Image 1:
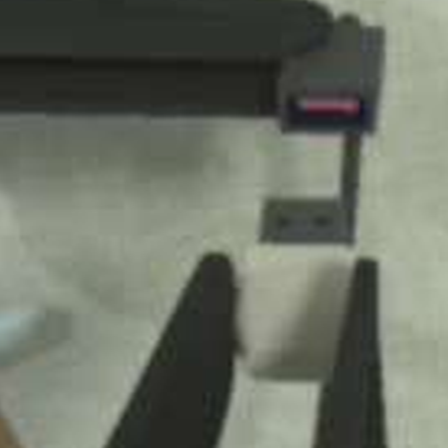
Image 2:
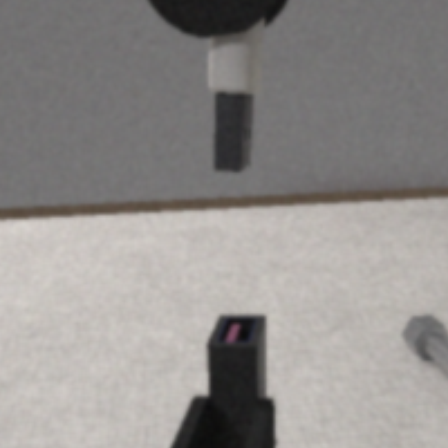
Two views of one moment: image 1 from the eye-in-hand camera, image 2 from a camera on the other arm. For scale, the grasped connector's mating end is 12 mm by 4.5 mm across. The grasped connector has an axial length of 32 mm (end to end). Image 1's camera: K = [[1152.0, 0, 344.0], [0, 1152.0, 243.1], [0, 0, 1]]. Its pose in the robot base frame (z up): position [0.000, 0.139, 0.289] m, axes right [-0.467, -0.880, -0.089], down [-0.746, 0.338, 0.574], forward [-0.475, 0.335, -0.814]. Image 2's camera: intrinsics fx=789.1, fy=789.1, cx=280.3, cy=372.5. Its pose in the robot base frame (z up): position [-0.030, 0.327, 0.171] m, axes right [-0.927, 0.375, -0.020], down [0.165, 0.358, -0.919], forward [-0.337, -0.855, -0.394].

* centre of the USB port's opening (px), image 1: [326, 111]
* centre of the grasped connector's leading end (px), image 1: [305, 209]
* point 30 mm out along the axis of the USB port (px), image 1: [305, 214]
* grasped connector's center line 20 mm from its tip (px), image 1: [298, 302]
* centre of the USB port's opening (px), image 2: [237, 329]
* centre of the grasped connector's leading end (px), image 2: [232, 168]
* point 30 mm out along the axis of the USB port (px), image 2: [232, 160]
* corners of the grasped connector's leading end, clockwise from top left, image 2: [213, 170], [225, 164], [250, 166], [240, 172]
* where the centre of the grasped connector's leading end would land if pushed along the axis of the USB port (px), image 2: [237, 329]
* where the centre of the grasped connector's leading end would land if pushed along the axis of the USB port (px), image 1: [325, 111]
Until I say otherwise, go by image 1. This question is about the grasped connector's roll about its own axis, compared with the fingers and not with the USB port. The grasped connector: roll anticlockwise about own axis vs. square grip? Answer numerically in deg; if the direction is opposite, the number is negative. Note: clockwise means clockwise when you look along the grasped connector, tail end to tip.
-1
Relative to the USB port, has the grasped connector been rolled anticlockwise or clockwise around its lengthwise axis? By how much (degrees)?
1° clockwise
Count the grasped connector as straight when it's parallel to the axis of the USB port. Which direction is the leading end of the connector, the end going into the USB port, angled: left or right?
left
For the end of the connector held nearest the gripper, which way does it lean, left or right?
right
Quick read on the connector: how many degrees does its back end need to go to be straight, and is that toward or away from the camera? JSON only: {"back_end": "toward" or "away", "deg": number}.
{"back_end": "toward", "deg": 2}
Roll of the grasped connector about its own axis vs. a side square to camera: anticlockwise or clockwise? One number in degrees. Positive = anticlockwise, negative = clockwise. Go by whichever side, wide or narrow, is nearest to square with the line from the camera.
+5
